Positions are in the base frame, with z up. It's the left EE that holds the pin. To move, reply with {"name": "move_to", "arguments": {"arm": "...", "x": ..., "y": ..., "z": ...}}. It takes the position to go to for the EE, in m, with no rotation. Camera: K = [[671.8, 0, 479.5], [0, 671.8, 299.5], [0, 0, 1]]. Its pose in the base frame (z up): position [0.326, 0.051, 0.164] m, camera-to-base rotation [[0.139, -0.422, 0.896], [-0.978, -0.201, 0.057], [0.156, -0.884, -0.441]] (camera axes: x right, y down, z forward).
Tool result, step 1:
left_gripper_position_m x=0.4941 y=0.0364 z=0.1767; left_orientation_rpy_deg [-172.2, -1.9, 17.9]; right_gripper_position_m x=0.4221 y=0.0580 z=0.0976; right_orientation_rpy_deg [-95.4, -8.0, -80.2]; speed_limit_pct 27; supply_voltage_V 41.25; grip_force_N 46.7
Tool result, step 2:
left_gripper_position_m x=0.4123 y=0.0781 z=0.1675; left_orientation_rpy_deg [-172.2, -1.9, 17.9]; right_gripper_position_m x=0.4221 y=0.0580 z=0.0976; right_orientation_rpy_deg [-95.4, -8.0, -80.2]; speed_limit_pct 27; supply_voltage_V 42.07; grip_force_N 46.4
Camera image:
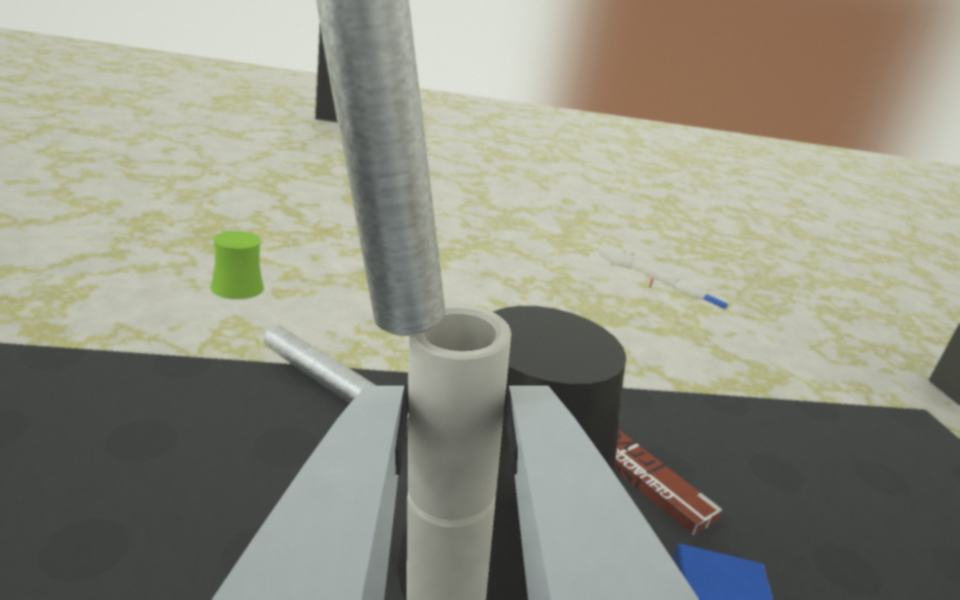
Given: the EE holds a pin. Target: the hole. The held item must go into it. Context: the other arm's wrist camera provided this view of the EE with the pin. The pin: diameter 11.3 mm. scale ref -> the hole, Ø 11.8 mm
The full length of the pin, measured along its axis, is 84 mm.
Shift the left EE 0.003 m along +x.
{"name": "move_to", "arguments": {"arm": "left", "x": 0.4153, "y": 0.0781, "z": 0.1675}}
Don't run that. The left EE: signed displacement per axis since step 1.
x=-0.0818 y=0.0417 z=-0.0092
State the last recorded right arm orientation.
[-95.4, -8.0, -80.2]
